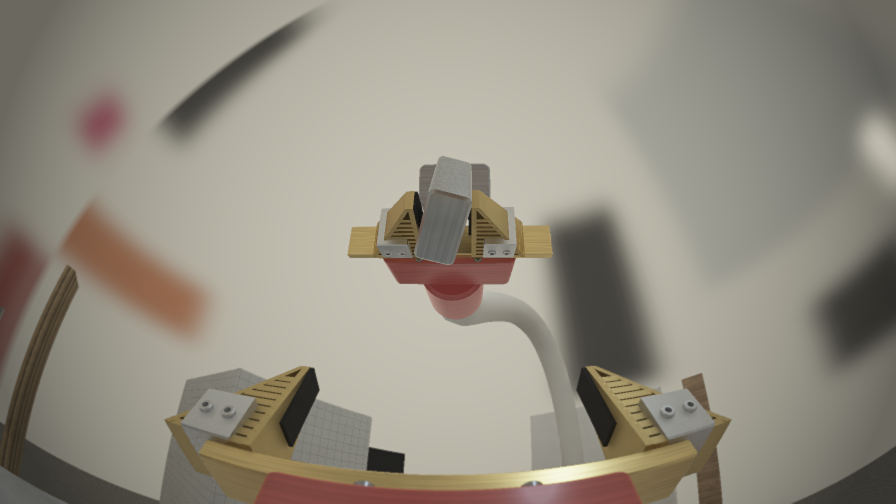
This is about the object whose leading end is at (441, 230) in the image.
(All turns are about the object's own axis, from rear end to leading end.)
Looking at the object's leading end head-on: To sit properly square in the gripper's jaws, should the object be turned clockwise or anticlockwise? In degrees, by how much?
16° anticlockwise
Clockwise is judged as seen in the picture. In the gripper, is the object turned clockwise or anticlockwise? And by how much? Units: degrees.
16° clockwise
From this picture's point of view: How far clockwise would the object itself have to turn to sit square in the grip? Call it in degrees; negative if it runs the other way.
-16
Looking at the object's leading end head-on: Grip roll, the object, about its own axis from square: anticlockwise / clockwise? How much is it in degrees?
16° clockwise
